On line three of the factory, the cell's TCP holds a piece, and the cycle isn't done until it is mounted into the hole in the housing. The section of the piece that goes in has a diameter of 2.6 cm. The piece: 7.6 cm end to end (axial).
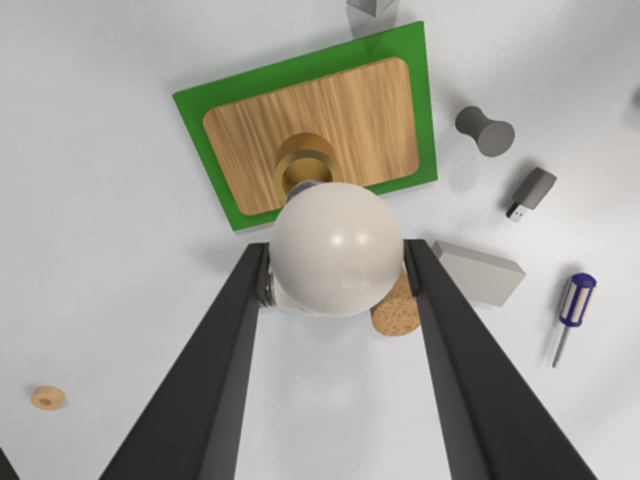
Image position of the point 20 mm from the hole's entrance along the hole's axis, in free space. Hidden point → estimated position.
(308, 199)
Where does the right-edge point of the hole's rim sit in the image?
(333, 181)
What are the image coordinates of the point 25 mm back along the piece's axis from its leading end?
(321, 222)
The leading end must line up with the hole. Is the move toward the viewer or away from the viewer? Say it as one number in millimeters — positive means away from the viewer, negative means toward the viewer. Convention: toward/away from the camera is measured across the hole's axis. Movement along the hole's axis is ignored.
-0.1
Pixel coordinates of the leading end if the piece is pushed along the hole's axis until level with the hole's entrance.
(310, 182)
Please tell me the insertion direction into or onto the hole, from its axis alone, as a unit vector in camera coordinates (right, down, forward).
[-0.05, -0.54, 0.84]
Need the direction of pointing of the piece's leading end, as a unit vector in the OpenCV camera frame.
[-0.16, -0.36, 0.92]
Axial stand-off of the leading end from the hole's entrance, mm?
26.4 mm
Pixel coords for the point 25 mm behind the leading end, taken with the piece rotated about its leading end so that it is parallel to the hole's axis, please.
(314, 233)
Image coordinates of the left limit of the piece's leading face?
(287, 208)
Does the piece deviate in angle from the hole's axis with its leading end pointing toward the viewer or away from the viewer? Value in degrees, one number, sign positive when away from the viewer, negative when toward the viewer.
11
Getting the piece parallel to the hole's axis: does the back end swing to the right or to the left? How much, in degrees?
7° left
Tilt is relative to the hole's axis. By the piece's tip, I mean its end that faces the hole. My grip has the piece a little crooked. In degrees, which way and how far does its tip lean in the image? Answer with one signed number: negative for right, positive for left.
7°
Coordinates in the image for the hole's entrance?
(307, 182)
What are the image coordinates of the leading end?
(312, 205)
